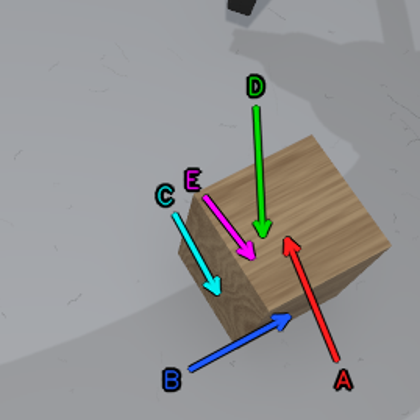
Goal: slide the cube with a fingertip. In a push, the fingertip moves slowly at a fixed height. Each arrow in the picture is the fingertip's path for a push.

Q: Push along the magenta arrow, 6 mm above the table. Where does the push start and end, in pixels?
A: From [205, 197] to [251, 257]

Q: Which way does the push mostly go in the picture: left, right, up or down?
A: down

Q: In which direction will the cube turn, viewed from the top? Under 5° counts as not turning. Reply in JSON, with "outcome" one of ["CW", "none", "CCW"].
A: {"outcome": "none"}
